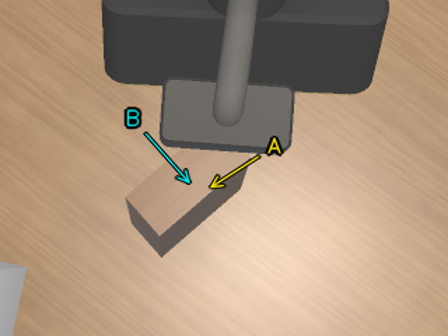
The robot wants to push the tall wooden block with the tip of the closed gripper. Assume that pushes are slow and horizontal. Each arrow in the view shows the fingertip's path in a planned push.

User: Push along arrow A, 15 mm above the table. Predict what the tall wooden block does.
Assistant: It slides along with almost no turn.
